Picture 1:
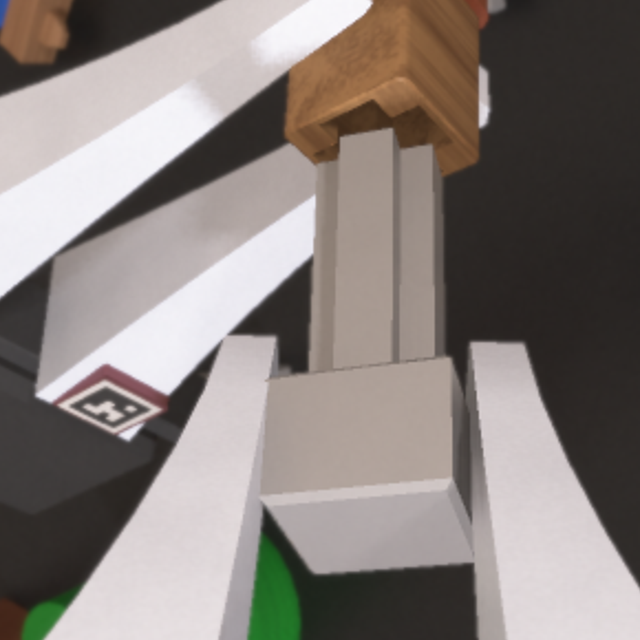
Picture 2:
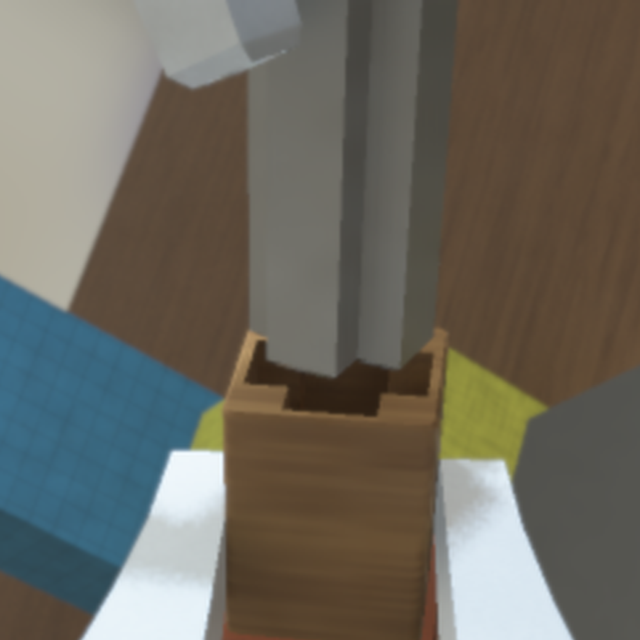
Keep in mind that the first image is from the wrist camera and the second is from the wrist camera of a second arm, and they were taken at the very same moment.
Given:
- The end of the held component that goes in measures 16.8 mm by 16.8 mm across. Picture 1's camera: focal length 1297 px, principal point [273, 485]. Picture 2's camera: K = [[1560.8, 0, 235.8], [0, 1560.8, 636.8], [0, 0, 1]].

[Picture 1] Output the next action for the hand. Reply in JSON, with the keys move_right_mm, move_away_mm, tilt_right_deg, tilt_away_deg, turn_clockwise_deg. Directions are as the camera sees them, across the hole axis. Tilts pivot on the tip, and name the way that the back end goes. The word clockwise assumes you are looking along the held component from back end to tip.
{"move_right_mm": 0.3, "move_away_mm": -0.2, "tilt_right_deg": -1, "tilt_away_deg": 1, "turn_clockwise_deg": -21}
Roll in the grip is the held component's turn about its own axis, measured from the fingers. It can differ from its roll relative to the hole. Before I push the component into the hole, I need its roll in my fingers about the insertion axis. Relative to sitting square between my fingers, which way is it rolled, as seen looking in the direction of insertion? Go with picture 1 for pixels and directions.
Counterclockwise
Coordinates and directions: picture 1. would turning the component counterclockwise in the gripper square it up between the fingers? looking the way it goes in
no
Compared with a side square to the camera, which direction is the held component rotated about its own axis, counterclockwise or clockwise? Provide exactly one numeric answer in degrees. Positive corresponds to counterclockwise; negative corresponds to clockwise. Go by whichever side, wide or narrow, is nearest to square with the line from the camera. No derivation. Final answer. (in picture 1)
13
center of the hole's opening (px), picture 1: [382, 148]
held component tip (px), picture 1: [379, 167]
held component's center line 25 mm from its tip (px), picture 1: [378, 311]
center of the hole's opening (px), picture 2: [339, 367]
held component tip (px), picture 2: [340, 341]
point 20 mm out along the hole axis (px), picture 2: [346, 178]
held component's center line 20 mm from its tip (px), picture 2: [347, 145]
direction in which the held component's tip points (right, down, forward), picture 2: [0.01, 0.80, 0.60]
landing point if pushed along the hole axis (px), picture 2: [339, 369]
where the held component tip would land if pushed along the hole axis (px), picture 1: [380, 149]
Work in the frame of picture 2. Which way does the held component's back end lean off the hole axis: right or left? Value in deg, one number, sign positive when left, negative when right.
0
